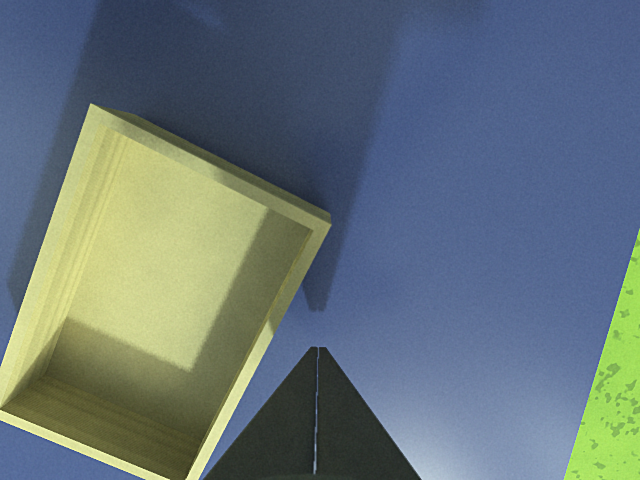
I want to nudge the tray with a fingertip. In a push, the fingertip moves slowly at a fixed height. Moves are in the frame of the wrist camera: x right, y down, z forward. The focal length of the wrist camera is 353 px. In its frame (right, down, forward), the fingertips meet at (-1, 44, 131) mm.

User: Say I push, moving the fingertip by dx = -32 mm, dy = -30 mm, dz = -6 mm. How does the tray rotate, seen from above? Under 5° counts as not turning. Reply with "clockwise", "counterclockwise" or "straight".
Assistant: counterclockwise
